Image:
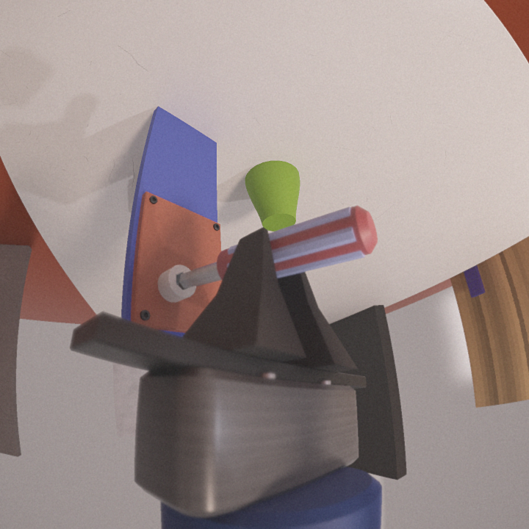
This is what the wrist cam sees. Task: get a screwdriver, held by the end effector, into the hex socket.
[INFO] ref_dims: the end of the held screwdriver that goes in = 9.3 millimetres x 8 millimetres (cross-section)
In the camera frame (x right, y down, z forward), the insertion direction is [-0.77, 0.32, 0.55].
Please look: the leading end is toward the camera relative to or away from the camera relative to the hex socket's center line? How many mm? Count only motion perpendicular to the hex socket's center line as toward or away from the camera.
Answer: Away, 0.7 mm

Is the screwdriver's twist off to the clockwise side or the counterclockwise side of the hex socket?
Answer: clockwise

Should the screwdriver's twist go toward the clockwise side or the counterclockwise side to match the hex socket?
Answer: counterclockwise

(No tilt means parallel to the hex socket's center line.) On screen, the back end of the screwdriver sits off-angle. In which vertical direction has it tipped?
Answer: Down

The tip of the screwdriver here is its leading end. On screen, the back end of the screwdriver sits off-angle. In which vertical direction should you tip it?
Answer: Up
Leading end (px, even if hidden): (185, 280)
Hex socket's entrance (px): (183, 280)
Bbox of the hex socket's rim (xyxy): [176, 272, 189, 289]
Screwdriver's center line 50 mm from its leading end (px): (255, 260)
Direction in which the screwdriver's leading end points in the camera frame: [-0.80, 0.22, 0.56]
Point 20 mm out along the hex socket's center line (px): (205, 269)

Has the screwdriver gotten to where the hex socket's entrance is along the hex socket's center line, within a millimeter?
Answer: Yes
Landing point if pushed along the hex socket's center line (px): (184, 281)
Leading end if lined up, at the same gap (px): (183, 280)
